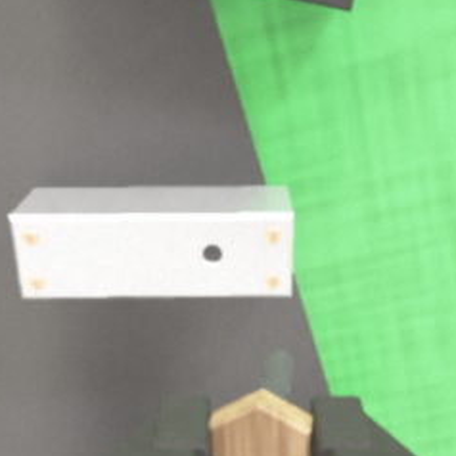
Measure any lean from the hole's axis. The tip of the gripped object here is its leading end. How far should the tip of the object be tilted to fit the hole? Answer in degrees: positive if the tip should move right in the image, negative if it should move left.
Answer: -8°

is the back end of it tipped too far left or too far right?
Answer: left

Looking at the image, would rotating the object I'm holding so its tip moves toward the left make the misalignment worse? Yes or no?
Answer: No

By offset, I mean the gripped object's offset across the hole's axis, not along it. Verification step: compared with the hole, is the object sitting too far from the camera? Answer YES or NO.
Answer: NO

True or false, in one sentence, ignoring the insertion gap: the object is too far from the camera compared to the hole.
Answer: False, it is not too far from the camera.

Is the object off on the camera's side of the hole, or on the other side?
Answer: the camera's side

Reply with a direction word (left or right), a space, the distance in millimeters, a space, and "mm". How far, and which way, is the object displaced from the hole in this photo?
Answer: right 15 mm

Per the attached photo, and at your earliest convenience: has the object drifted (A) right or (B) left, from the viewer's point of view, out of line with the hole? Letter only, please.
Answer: A
